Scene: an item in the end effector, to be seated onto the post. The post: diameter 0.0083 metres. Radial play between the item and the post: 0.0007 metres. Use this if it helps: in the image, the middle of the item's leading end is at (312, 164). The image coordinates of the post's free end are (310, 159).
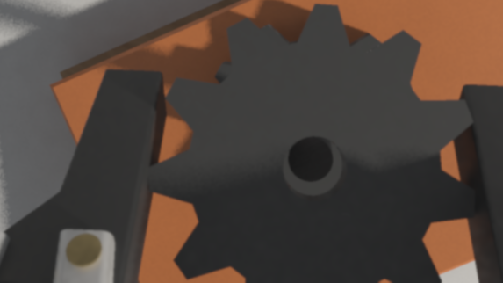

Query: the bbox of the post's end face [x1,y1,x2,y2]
[288, 137, 333, 181]

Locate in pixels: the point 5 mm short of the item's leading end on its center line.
(313, 167)

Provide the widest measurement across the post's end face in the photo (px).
45 px

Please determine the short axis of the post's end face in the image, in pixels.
44 px

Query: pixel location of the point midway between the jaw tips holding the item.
(310, 101)

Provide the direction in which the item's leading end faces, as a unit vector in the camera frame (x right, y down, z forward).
[0.00, 0.11, 0.99]

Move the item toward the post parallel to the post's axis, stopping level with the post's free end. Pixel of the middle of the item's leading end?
(312, 143)

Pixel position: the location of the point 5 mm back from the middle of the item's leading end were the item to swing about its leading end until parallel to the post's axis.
(312, 172)

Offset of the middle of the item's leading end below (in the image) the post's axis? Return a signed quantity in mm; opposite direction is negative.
-3.0

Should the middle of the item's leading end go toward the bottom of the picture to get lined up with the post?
yes

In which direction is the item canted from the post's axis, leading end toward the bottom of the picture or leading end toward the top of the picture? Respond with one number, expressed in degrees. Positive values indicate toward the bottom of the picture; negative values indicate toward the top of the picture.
8.7

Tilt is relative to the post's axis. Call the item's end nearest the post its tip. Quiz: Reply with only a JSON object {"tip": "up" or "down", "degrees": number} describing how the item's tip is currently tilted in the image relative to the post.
{"tip": "down", "degrees": 8.7}

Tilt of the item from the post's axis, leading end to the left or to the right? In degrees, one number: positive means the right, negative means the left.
-2.9

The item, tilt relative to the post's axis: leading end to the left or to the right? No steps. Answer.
left
